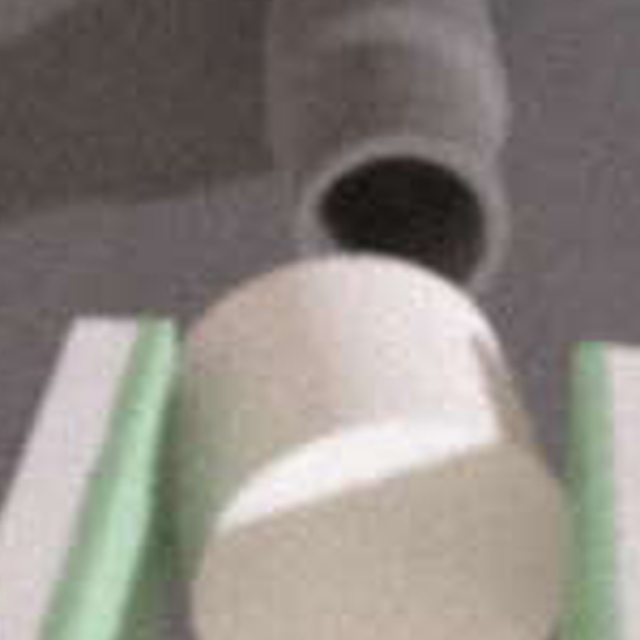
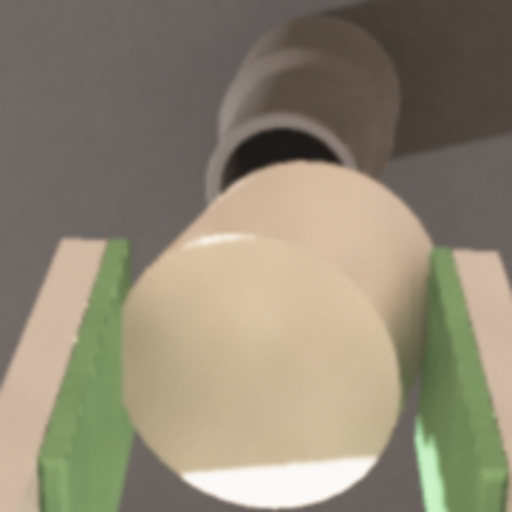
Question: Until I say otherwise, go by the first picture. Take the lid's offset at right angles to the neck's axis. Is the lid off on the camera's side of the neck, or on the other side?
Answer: the camera's side
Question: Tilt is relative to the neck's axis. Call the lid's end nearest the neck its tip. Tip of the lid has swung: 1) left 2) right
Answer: 1
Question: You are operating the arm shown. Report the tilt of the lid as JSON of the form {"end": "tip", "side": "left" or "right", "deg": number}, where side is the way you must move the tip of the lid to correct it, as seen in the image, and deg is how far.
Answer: {"end": "tip", "side": "right", "deg": 9}
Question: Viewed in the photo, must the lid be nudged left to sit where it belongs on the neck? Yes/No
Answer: No
